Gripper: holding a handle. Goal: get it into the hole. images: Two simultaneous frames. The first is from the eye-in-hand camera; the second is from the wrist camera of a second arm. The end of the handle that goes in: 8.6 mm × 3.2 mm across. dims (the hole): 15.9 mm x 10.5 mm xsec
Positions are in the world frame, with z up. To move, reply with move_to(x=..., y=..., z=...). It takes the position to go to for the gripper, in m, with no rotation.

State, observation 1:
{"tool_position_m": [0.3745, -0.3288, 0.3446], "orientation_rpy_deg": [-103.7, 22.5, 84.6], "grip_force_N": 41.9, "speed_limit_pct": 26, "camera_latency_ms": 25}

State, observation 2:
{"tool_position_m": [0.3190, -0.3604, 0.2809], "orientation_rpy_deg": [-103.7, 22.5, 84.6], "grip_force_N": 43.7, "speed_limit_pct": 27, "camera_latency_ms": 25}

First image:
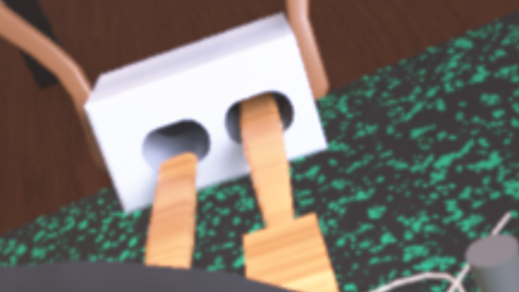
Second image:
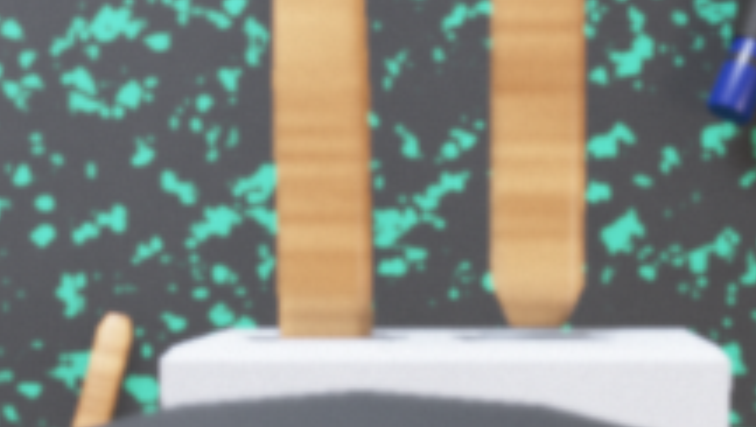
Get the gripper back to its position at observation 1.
move_to(x=0.3745, y=-0.3288, z=0.3446)

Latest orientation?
[-103.7, 22.5, 84.6]

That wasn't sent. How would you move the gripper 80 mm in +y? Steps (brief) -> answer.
Now at [0.3190, -0.3604, 0.2809]
Move by [0.0000, 0.0800, 0.0000]
x: 0.3190 + 0.0000 = 0.3190
y: -0.3604 + 0.0800 = -0.2804
z: 0.2809 + 0.0000 = 0.2809
Answer: move_to(x=0.3190, y=-0.2804, z=0.2809)
